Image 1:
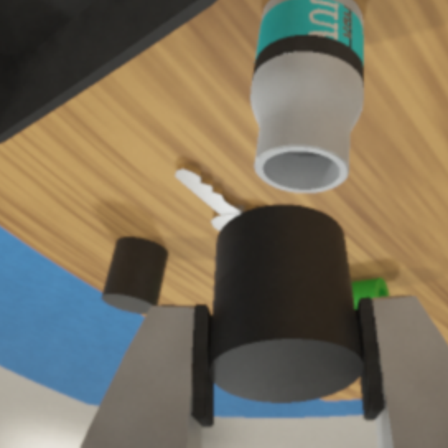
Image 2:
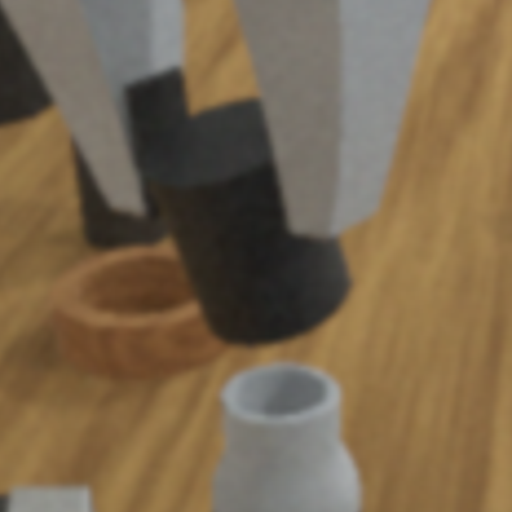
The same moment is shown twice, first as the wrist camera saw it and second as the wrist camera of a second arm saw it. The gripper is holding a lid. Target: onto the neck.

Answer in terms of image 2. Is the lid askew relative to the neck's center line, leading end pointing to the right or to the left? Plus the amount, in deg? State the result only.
Right, 14.2°
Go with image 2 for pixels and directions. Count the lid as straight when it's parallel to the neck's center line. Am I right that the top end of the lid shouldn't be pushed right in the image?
No
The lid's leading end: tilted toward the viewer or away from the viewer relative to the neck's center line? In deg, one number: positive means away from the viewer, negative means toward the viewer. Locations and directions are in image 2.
6.6
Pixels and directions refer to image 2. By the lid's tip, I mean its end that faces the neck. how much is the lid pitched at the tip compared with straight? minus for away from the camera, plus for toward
-6.6°
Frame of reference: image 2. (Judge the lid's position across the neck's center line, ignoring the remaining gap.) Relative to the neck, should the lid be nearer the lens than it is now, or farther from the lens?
Farther
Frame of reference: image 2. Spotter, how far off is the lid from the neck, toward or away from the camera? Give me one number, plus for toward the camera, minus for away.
+3 mm
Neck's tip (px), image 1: (301, 171)
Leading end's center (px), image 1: (280, 243)
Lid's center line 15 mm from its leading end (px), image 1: (283, 308)
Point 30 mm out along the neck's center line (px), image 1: (290, 305)
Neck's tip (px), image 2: (280, 391)
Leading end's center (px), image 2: (278, 301)
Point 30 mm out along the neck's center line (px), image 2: (271, 221)
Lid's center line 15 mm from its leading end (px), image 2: (249, 219)
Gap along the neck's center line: 18 mm
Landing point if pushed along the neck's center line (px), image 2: (283, 402)
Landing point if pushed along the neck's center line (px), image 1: (288, 164)
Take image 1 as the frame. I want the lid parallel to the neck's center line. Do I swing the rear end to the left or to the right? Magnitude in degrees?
Left, 6.2°
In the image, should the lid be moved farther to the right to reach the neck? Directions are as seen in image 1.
Yes
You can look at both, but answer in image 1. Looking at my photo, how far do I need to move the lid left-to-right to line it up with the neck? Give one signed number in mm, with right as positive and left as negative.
+3 mm
